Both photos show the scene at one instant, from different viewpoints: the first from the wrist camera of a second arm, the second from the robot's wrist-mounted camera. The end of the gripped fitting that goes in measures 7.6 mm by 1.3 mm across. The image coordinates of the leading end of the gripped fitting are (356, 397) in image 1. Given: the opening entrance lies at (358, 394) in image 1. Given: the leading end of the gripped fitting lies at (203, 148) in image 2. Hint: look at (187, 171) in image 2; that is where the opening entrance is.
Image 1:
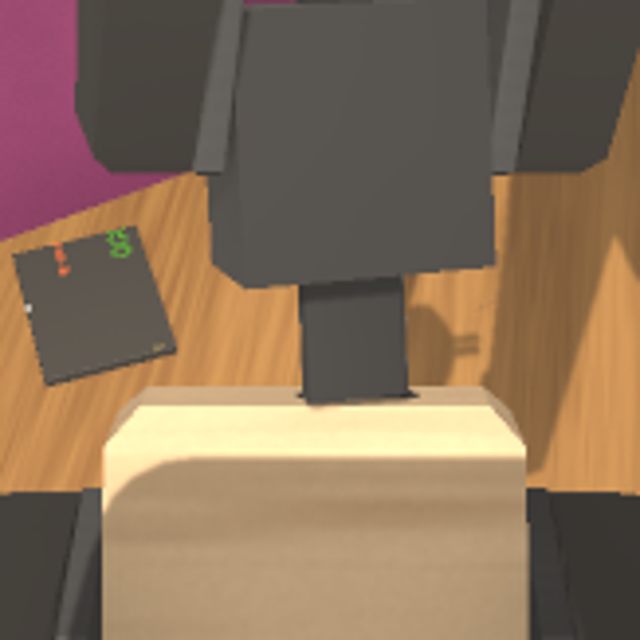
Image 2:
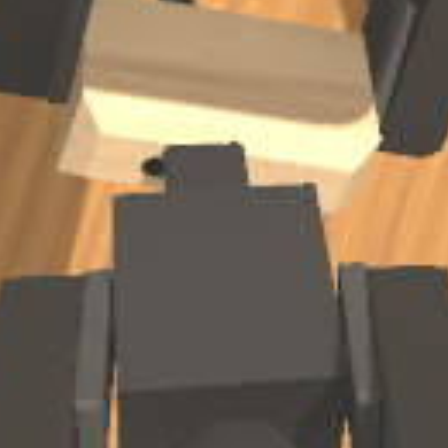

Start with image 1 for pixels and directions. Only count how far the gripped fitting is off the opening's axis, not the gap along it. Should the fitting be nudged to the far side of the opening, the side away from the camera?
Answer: Yes
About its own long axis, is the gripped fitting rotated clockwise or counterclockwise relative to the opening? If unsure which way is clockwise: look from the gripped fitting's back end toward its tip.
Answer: counterclockwise
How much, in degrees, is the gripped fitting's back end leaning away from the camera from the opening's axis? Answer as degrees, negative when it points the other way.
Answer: 0
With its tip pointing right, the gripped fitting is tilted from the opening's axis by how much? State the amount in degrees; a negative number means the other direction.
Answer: 3
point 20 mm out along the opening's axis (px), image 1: (357, 114)
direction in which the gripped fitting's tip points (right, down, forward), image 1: [0.05, 1.00, -0.06]
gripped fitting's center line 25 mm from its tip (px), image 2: (229, 399)
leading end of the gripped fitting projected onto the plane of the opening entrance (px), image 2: (202, 140)
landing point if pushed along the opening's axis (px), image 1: (356, 410)
